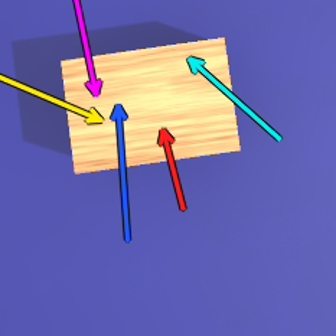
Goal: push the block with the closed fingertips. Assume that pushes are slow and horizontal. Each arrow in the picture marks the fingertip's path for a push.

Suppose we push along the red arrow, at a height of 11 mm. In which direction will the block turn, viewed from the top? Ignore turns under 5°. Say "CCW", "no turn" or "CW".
no turn

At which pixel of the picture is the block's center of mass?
(155, 104)

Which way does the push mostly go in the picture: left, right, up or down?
up
